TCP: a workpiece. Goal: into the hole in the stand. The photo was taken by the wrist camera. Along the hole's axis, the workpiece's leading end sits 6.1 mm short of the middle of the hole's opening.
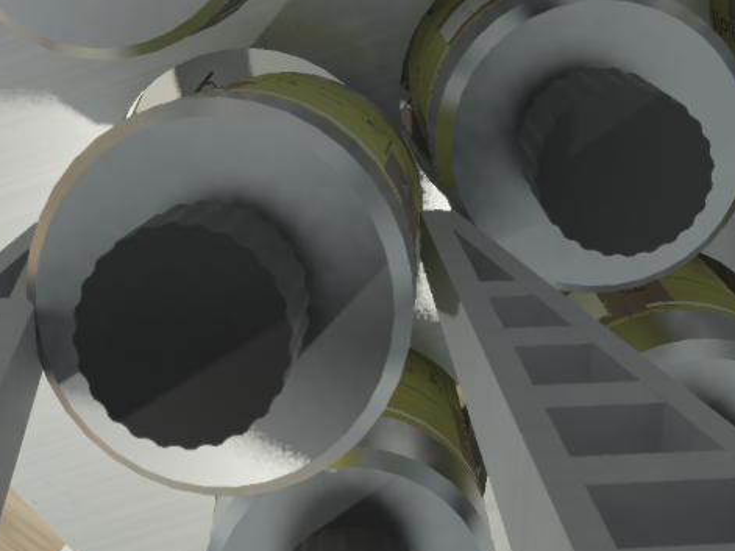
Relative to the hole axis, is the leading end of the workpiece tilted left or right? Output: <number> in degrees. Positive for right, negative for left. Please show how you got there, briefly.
Leading end at (290, 204)
50 mm back along its center line: (223, 284)
If it were straight, that would be at (272, 349)
The difference has a component of 60.4 px left
At about 8.51 px/mm, that's 60.4 / 8.51 = 7.1 mm
Its back end leans asin(7.1 / 50) = 8° that way, so its leading end points right
So: +8

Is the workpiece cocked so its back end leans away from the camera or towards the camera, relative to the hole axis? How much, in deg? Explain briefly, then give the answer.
Leading end at (290, 204)
50 mm back along its center line: (223, 284)
If it were straight, that would be at (272, 349)
The difference has a component of 51.0 px towards the camera
At about 8.04 px/mm, that's 51.0 / 8.04 = 6.3 mm
Its back end leans asin(6.3 / 50) = 7° that way, so its leading end points away from the camera
So: 7° towards

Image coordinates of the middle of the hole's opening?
(248, 190)

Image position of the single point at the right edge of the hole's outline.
(390, 217)

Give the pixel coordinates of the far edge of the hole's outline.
(223, 324)

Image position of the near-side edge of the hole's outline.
(274, 50)

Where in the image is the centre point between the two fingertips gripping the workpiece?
(247, 236)

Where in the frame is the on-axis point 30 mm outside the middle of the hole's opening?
(231, 258)

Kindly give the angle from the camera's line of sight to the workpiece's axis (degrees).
14

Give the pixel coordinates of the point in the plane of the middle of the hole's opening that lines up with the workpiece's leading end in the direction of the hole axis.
(291, 192)
